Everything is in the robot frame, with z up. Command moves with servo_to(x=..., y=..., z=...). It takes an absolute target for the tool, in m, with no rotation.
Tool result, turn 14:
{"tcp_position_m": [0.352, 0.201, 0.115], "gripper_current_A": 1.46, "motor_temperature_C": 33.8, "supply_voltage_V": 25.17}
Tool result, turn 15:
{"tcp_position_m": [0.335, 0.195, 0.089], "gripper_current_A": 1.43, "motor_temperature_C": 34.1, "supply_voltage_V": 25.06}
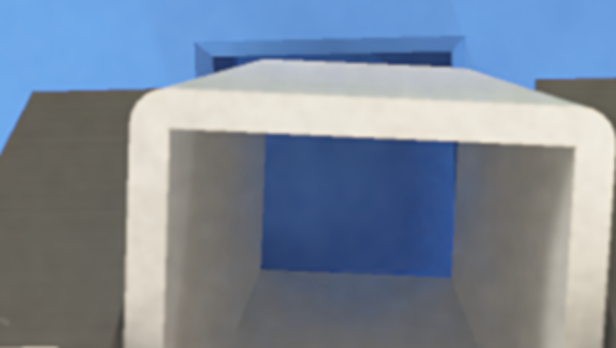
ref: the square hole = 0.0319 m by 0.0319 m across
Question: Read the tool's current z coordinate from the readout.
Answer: 0.089
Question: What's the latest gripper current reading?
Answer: 1.43 A
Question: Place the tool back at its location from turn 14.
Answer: servo_to(x=0.352, y=0.201, z=0.115)
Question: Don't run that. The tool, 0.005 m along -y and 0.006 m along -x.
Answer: servo_to(x=0.329, y=0.190, z=0.089)
